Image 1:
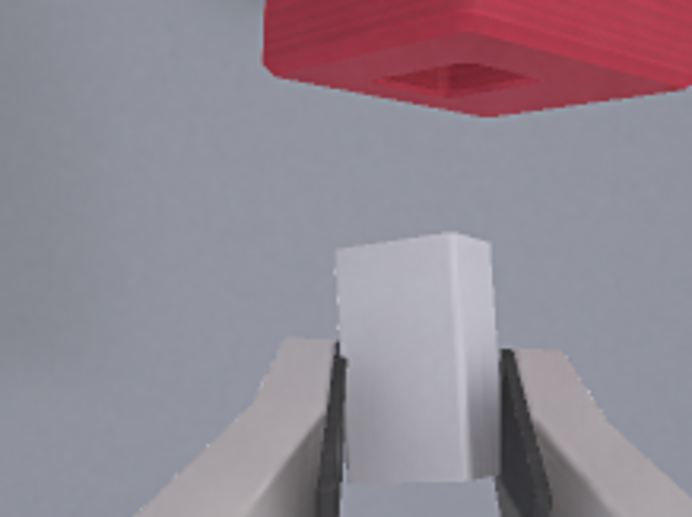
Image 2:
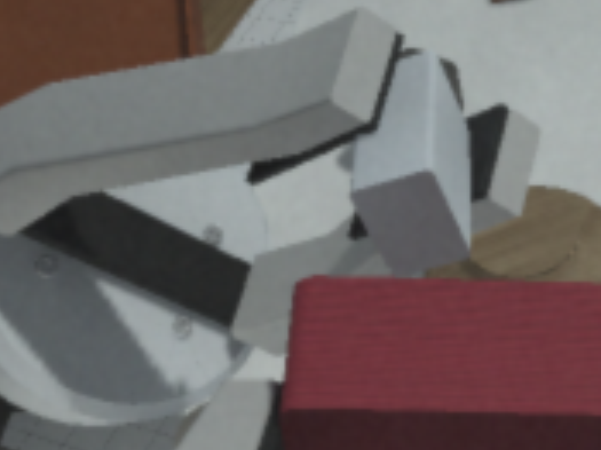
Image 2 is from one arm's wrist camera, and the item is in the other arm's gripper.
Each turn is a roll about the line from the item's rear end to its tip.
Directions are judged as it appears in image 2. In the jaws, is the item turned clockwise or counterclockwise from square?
clockwise
